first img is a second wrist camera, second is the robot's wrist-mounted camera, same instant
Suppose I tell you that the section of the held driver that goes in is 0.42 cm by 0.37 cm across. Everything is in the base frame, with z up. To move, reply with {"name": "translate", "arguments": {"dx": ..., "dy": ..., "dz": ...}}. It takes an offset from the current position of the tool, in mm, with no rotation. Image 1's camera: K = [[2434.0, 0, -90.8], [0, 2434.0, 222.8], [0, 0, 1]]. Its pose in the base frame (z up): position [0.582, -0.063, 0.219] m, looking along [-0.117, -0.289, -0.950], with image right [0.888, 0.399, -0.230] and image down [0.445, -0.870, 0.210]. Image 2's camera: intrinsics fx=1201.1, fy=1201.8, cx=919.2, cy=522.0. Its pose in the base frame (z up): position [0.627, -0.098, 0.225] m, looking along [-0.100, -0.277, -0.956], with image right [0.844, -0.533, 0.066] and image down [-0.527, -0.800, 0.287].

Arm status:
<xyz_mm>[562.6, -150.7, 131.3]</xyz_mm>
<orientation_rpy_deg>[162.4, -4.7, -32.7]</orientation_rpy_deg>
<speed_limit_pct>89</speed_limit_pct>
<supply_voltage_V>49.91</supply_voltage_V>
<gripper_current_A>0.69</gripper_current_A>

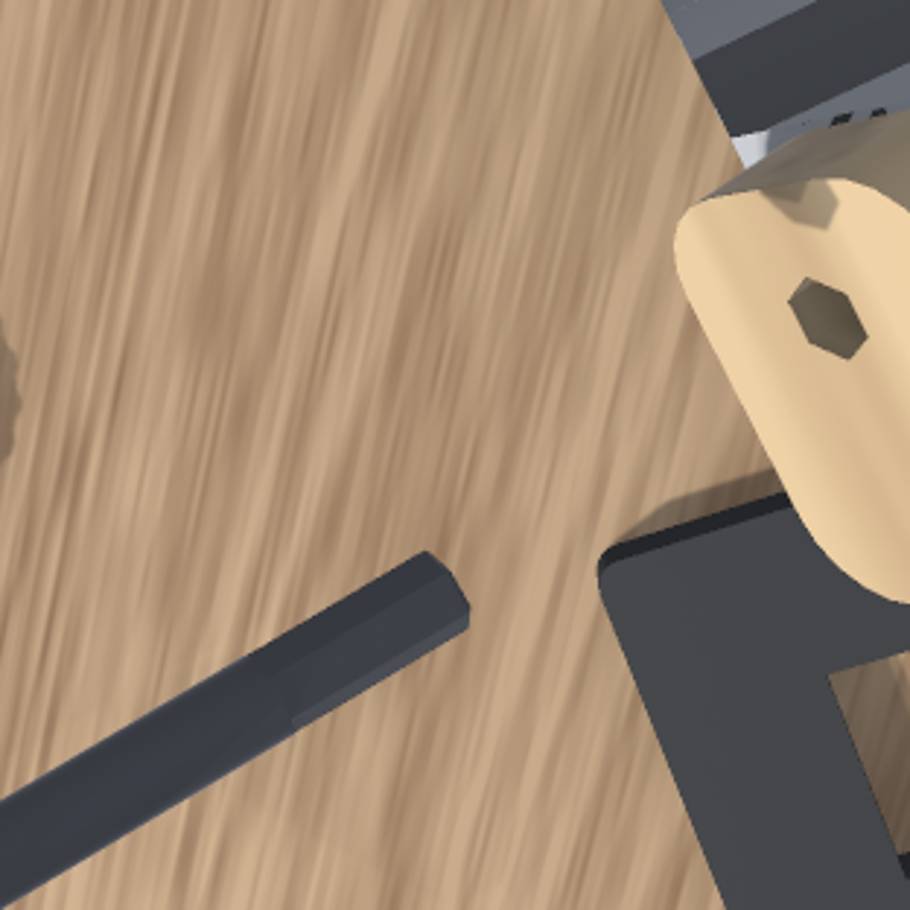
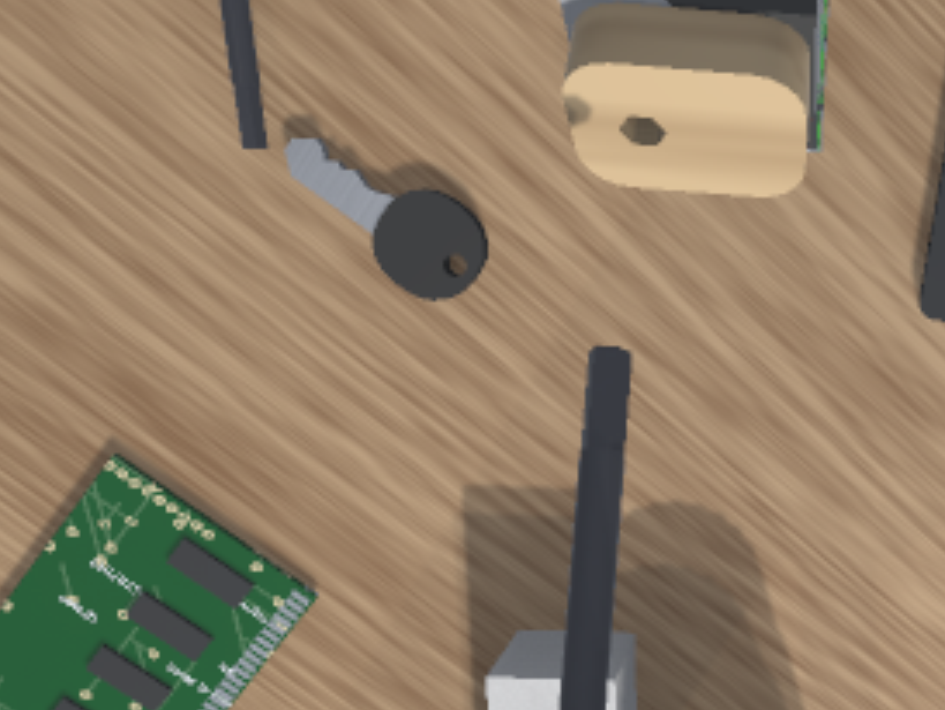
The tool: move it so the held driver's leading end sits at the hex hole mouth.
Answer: {"name": "translate", "arguments": {"dx": 12.5, "dy": 16.3, "dz": -16.9}}
